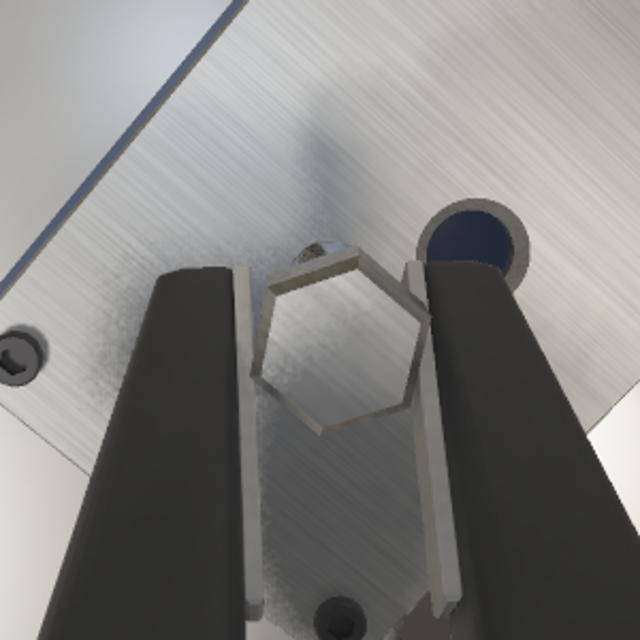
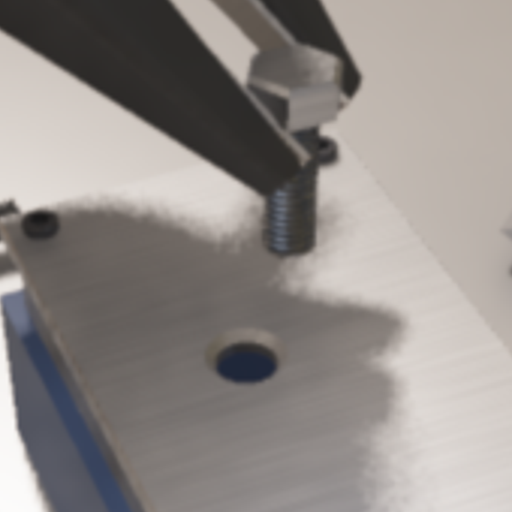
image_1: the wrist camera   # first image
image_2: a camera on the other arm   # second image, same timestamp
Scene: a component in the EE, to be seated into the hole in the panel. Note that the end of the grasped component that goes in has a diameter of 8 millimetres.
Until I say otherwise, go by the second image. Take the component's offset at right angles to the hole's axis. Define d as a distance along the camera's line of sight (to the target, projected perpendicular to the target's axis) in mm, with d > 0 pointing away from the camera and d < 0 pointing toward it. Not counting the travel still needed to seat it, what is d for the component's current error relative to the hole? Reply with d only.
14.7
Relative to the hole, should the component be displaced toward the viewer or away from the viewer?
Toward the viewer
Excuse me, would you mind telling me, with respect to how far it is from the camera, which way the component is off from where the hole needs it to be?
Too far from the camera
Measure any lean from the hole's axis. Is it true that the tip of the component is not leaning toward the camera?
No
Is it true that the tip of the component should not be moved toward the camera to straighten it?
Yes
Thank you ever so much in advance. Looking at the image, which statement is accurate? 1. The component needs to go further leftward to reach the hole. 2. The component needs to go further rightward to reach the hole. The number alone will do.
1
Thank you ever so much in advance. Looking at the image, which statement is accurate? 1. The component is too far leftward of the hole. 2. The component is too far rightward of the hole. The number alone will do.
2
